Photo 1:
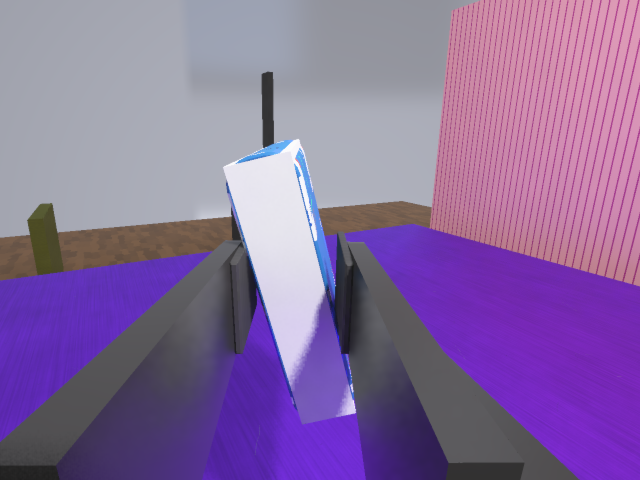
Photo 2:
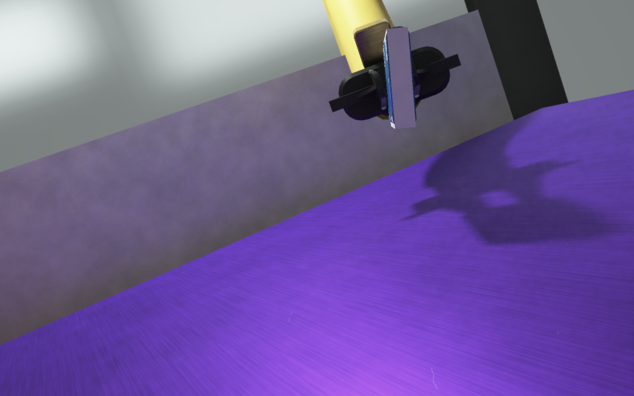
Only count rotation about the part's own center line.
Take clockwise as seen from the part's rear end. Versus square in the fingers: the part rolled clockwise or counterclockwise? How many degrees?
Counterclockwise, 14°
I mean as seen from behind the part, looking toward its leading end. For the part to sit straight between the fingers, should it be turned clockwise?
Yes
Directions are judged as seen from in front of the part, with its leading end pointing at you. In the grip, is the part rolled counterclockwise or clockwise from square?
Clockwise
